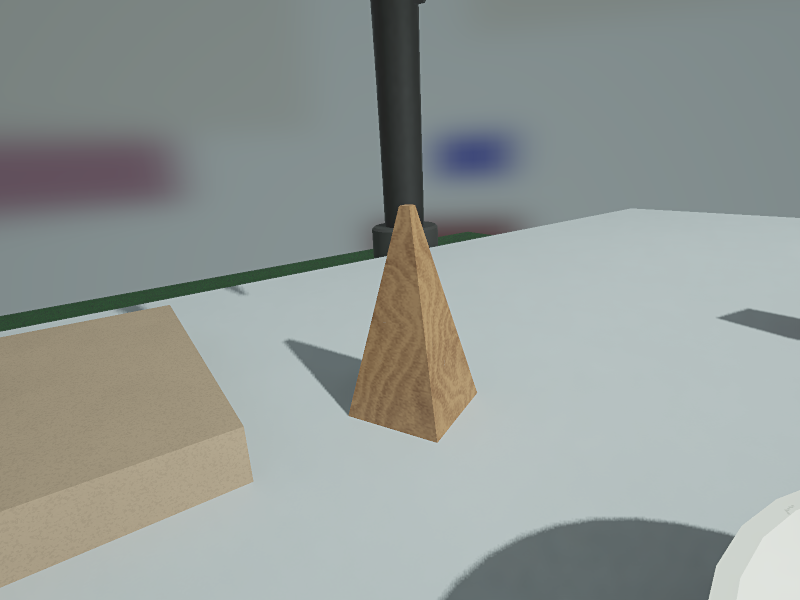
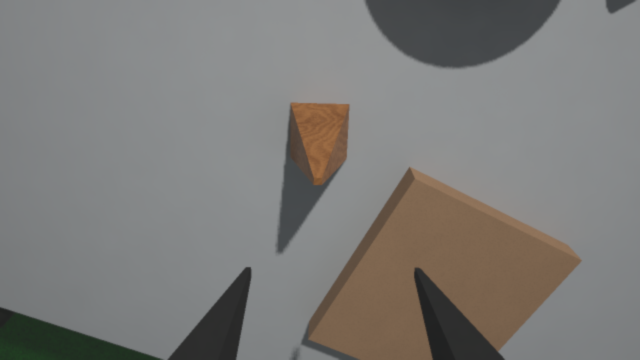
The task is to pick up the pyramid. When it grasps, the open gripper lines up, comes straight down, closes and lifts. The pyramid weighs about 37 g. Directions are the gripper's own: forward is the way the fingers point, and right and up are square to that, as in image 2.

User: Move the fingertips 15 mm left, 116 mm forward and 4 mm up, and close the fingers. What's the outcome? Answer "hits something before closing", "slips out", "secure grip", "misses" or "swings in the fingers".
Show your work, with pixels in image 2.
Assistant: Open fingertips: (254, 157) and (357, 157)
Their height above the table: 48 mm
Way in: clear.
The fingers overlap it by 40 mm from their tips.
Width at the pads: 21 mm
Once gripped, the pads press on it about 10° from head-on.
Weight: about 37 g
Center of mass: (319, 142), 2 mm horizontally from the middle of where it's gripped
The pads can hold that.
Answer: secure grip

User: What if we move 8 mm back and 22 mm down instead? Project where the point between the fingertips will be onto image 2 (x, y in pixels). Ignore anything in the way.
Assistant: (332, 327)

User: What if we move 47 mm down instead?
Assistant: (331, 356)

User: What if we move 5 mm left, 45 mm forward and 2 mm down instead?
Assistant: (321, 220)

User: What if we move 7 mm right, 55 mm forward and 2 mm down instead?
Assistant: (343, 212)

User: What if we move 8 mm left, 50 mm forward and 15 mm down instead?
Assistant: (315, 236)

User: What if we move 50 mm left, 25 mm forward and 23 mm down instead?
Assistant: (228, 277)

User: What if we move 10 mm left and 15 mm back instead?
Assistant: (307, 294)

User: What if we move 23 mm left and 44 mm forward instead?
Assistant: (285, 217)
